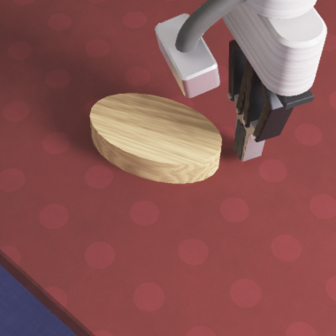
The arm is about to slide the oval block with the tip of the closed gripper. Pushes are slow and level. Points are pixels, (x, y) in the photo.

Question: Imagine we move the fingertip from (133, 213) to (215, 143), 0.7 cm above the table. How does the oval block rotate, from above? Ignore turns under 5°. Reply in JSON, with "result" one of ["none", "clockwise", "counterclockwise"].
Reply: {"result": "counterclockwise"}
